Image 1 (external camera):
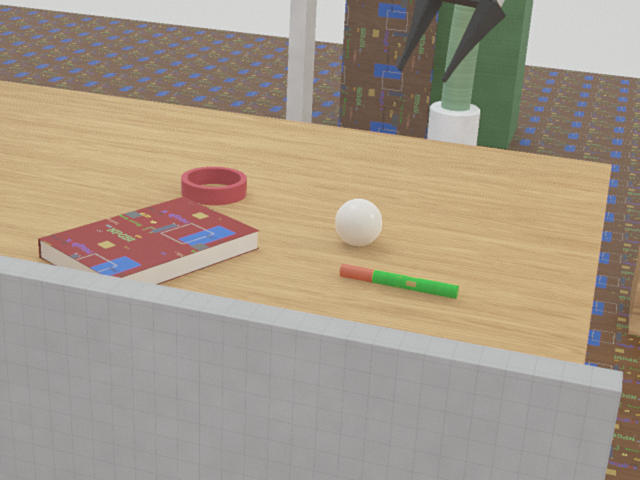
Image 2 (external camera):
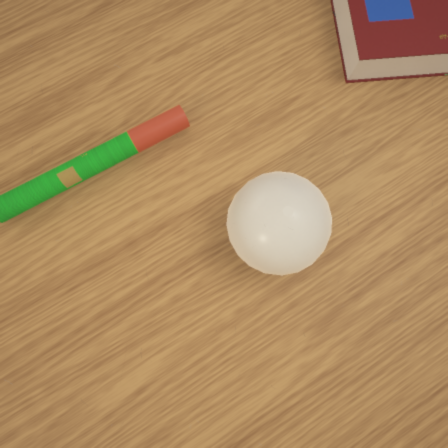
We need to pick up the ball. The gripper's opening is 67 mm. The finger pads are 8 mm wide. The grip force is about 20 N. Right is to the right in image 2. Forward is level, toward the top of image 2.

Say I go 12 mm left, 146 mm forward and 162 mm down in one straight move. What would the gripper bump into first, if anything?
Nothing
